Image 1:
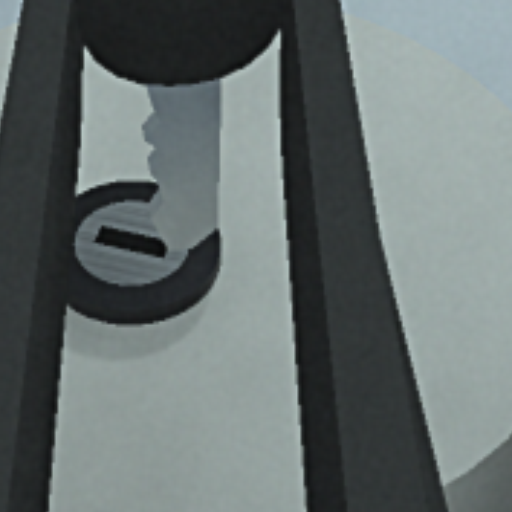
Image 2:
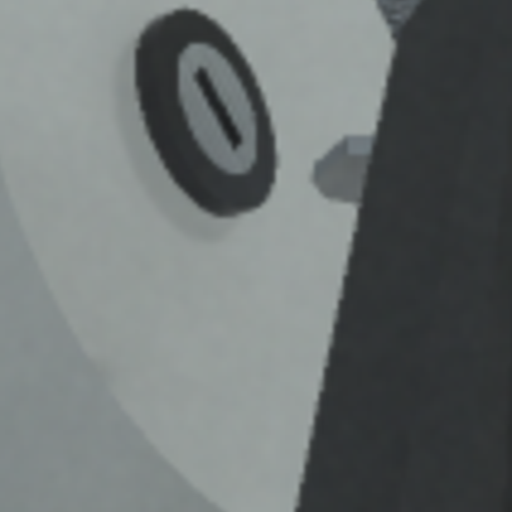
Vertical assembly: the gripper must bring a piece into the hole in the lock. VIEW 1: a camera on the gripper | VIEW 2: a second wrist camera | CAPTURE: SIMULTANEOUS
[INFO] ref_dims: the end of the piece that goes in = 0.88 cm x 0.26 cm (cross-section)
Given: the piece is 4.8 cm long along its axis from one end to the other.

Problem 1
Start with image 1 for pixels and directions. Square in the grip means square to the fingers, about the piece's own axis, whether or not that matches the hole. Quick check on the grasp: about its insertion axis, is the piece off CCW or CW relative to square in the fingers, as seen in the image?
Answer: CCW

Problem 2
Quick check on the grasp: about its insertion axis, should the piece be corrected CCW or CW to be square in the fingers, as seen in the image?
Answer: CW

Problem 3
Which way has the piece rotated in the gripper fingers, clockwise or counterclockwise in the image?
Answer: Counterclockwise

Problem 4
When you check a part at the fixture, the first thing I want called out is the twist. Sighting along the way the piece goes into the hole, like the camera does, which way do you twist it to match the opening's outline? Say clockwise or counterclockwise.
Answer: clockwise

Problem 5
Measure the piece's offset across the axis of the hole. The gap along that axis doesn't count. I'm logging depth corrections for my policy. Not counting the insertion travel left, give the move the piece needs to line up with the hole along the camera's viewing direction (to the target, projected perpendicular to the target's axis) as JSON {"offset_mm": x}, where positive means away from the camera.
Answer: {"offset_mm": 11}

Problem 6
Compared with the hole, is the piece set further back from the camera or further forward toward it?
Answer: Further forward

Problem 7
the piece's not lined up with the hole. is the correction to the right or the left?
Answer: to the left

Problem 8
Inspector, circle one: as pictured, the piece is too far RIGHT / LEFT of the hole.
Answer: Right
